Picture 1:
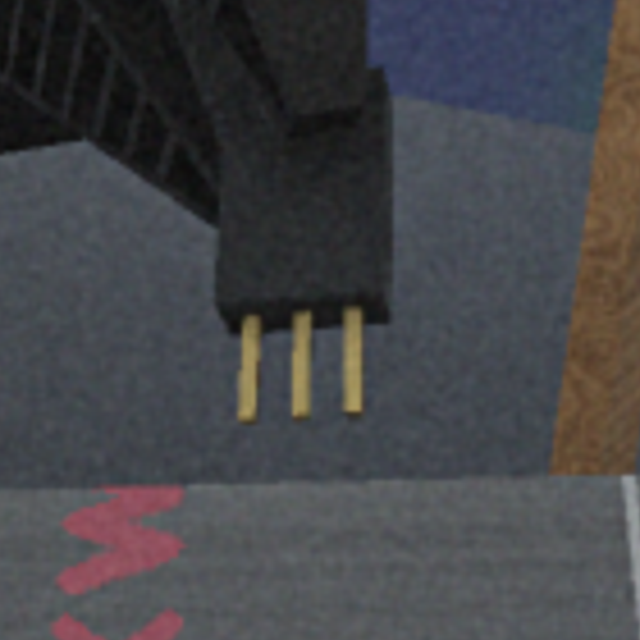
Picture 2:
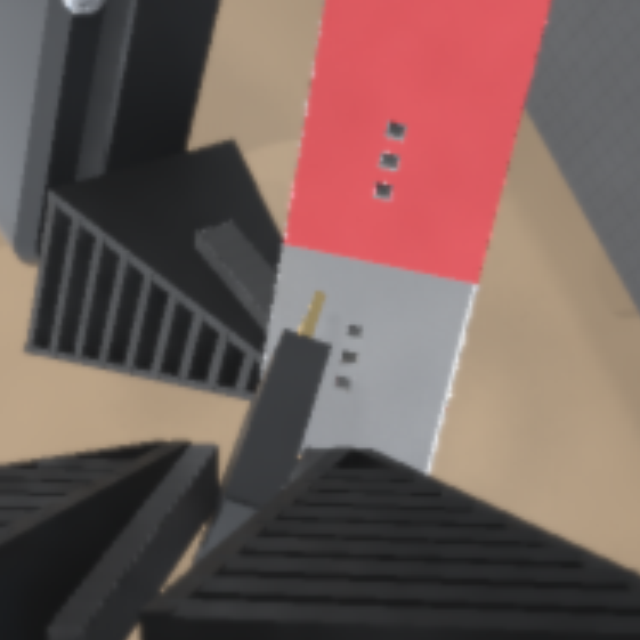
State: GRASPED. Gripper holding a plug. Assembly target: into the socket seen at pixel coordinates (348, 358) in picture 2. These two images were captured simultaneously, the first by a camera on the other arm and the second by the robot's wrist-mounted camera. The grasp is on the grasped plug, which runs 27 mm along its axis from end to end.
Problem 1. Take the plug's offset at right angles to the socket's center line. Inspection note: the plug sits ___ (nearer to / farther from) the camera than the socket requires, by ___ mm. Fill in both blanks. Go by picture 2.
Nearer to, 9 mm
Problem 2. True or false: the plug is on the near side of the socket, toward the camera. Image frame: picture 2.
True
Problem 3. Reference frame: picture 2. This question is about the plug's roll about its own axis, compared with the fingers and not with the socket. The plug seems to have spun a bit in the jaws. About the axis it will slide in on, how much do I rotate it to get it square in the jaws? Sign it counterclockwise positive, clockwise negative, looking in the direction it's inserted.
23°
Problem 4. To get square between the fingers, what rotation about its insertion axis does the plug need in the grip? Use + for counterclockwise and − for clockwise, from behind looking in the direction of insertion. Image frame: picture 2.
23°
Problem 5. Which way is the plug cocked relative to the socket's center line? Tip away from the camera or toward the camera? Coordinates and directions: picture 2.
Toward
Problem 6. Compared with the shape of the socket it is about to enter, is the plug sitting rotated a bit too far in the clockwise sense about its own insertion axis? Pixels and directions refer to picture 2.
Yes
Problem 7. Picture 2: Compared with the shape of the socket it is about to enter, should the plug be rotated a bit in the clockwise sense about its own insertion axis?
No
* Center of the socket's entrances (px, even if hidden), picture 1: (443, 531)
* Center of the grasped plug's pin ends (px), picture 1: (300, 418)
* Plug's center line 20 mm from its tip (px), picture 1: (308, 165)
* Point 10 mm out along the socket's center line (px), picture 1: (436, 396)
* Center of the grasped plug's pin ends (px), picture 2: (307, 321)
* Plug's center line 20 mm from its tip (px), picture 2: (253, 483)
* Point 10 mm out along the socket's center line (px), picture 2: (329, 427)
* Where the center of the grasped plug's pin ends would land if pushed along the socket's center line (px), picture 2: (321, 279)
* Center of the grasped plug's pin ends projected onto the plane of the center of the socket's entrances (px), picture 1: (301, 510)
